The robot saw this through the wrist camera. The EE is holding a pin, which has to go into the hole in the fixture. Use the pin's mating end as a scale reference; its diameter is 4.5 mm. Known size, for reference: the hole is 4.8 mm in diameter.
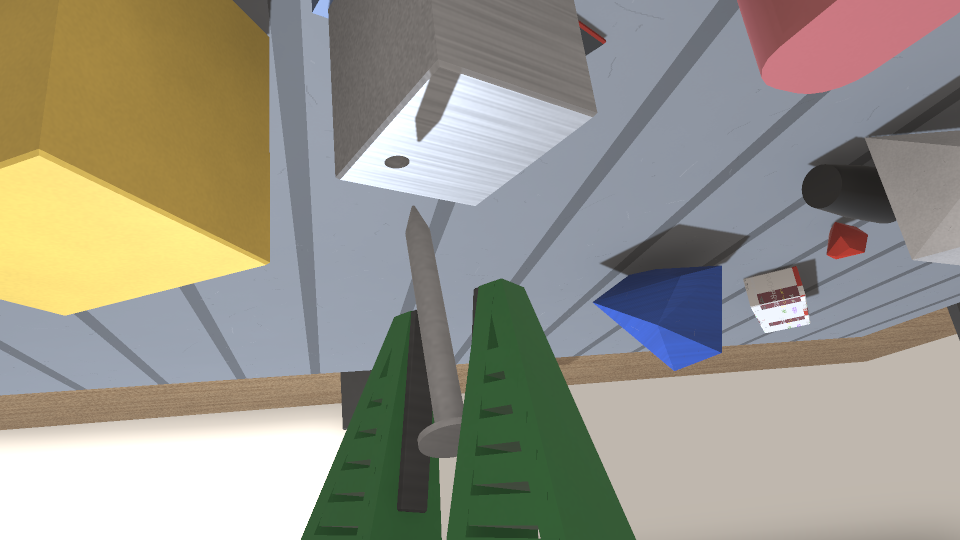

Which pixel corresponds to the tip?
(413, 206)
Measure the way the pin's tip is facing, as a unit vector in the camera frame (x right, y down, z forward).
[-0.18, -0.74, 0.64]
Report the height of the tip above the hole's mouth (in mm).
10 mm
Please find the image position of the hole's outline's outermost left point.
(384, 163)
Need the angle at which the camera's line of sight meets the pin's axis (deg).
43.4 degrees
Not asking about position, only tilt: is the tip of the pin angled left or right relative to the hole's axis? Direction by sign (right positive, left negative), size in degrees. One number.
-3.1
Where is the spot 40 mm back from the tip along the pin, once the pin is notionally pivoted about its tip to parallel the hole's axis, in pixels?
(432, 425)
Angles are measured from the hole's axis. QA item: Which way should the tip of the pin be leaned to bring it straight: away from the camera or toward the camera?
The tip should be leaned 20.6° toward the camera.
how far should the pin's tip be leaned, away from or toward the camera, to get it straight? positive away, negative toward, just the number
-20.6°
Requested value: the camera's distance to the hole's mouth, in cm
12.6 cm
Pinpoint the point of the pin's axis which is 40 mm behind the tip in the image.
(445, 393)
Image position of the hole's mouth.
(397, 162)
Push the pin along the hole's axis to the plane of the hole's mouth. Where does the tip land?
(409, 161)
